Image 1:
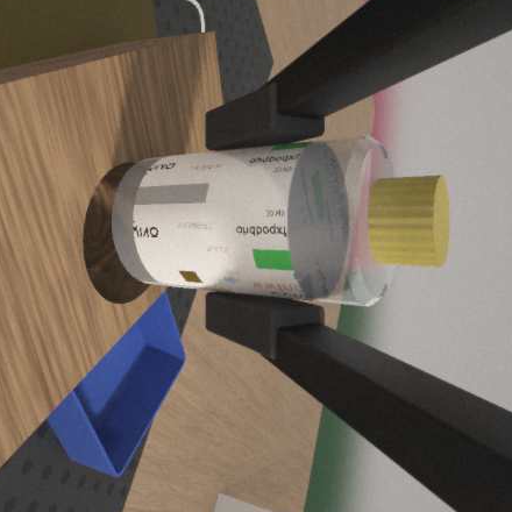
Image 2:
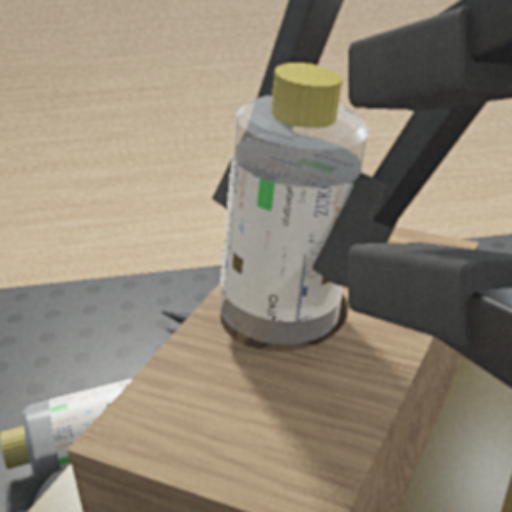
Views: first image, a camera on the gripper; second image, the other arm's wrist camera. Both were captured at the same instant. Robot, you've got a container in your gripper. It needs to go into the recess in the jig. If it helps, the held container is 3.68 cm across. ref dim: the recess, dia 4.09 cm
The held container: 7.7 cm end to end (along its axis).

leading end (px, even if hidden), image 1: (152,221)
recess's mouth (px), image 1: (130,233)
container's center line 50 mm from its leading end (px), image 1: (313,221)
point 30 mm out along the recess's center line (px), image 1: (225,242)
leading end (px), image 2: (278,312)
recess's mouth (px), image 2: (284,309)
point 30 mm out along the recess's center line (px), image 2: (279,229)
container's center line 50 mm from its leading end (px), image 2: (297,165)
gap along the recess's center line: 3.9 mm
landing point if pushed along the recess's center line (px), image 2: (279,322)
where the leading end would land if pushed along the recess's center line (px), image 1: (141,220)
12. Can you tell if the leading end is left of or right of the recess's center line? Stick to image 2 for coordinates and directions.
left
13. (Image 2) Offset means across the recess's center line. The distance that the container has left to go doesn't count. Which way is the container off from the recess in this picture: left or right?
left
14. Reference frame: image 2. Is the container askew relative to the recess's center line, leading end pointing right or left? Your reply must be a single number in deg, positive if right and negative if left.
-9
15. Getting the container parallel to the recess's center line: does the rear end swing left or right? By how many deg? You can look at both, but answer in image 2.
left, 9 degrees
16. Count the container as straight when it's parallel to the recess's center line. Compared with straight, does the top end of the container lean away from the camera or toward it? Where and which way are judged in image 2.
away
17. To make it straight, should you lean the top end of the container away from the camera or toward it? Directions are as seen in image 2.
toward
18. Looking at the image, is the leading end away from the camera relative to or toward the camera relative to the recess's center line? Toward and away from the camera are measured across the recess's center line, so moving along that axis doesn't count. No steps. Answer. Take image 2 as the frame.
toward
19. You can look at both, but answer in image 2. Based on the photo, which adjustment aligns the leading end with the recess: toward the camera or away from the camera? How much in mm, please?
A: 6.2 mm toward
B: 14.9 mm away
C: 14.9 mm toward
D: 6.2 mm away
D
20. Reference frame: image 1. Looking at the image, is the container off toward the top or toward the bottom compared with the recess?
It's off toward the top of the image.
